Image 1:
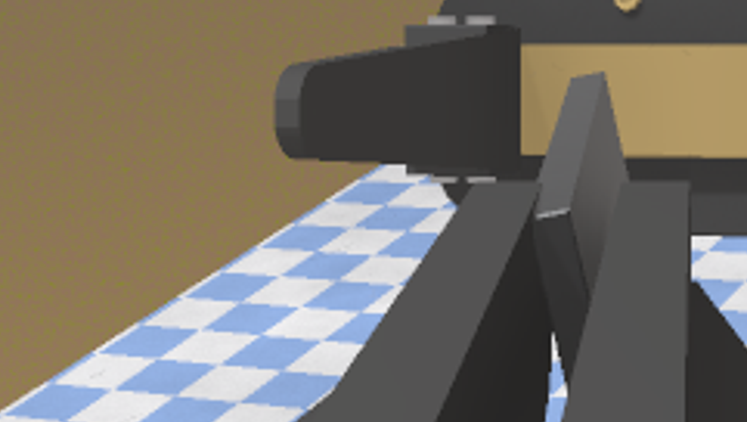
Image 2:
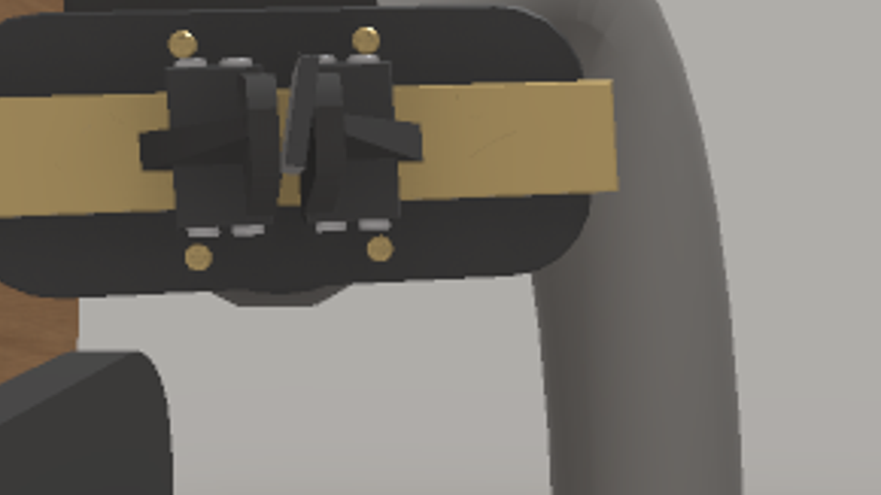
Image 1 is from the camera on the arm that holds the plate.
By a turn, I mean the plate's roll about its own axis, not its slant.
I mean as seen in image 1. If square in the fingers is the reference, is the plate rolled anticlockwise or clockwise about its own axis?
anticlockwise

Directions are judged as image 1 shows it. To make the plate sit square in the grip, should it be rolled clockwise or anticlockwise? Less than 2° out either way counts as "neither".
clockwise

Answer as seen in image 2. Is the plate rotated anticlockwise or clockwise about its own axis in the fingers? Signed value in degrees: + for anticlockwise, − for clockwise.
-12

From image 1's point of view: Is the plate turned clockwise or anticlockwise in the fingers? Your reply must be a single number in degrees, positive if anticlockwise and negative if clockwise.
+12
